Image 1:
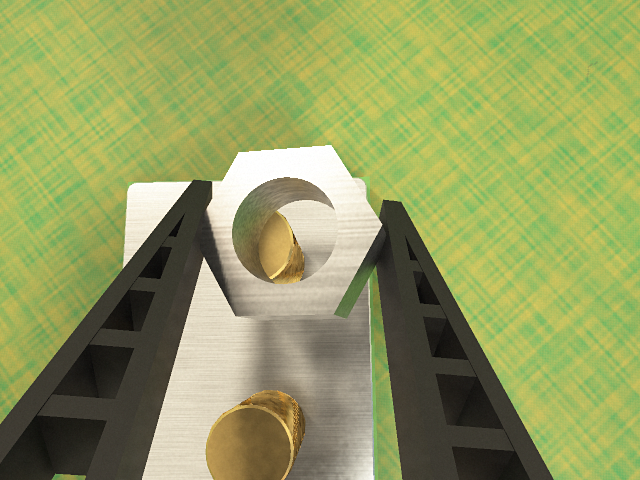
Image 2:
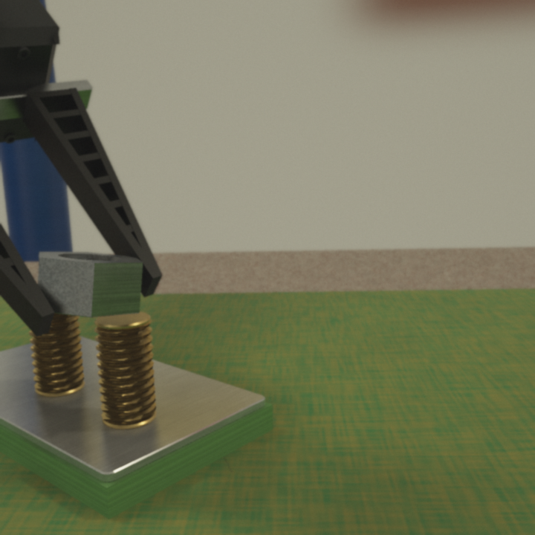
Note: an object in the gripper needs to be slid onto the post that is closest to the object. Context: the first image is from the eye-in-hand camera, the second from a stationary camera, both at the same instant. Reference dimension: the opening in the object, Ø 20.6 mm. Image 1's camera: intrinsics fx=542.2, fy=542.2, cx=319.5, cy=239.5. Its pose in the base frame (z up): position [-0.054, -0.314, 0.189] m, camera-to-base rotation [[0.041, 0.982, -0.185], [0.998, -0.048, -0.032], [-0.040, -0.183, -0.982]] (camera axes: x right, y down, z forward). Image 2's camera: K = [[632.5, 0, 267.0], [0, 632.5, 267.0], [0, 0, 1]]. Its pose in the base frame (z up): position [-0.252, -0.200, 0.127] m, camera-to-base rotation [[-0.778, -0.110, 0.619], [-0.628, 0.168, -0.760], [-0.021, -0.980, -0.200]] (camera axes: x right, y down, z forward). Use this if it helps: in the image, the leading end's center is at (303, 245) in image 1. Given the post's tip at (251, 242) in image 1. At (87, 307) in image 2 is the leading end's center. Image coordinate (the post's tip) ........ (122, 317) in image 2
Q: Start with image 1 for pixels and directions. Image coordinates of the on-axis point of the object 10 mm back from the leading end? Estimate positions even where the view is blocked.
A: (292, 236)
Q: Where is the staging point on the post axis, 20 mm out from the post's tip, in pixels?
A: (235, 224)
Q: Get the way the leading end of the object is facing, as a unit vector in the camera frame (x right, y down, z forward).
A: [0.19, 0.19, 0.96]
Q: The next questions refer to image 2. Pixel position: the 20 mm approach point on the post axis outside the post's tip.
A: (118, 261)
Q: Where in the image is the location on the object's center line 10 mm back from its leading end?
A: (89, 277)
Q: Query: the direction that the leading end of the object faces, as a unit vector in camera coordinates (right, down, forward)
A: [-0.08, 0.99, 0.09]
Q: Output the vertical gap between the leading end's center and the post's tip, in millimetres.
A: 6.2 mm
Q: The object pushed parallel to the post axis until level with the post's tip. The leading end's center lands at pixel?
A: (88, 325)
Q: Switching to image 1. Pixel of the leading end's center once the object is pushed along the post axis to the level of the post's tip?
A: (305, 250)
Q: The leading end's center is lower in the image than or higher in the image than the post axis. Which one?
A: lower
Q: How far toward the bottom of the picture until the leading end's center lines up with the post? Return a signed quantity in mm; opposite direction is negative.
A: -1.9
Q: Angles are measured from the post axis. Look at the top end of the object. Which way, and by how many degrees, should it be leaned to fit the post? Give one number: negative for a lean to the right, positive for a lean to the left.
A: -8.7°
